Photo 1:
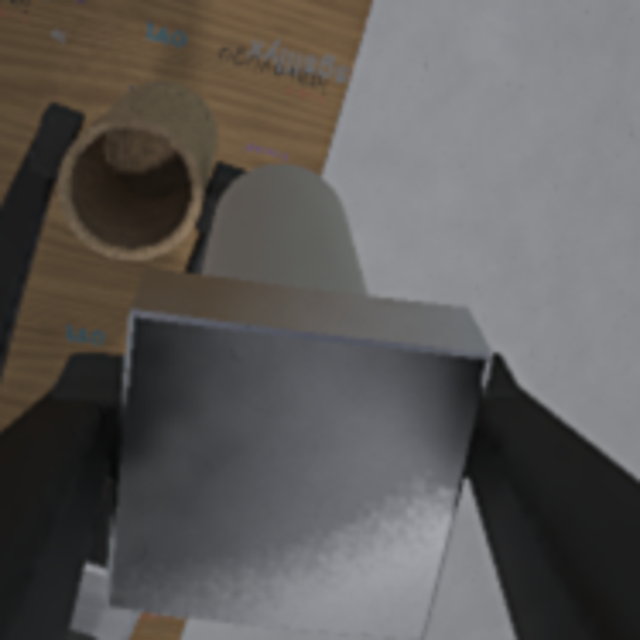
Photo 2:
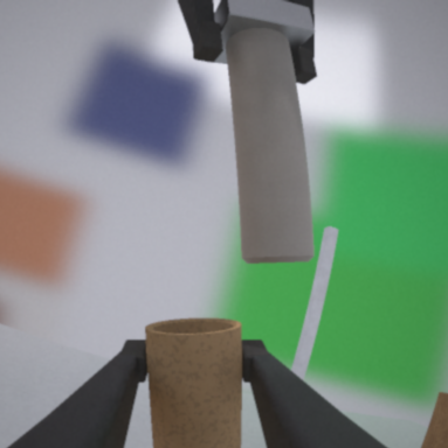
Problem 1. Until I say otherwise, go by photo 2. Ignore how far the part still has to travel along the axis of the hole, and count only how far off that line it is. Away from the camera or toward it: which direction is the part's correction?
Toward the camera.
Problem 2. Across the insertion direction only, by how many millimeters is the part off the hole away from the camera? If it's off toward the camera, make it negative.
+13 mm
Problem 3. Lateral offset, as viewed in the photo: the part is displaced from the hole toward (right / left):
Right
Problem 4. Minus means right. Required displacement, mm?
30 mm
